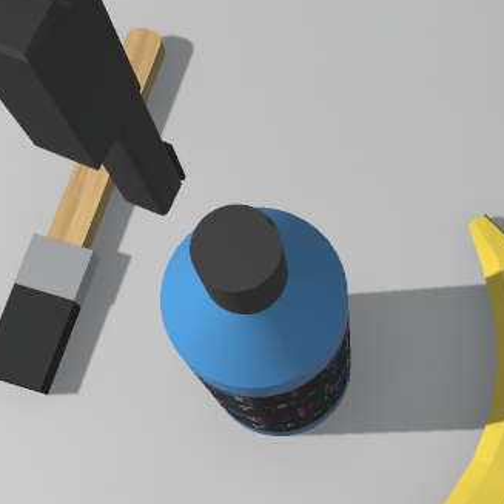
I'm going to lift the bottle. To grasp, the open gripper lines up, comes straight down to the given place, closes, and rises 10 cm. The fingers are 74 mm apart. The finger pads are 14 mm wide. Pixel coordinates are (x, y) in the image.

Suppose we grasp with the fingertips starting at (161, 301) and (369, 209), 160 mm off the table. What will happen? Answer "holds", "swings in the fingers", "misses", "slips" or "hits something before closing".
holds
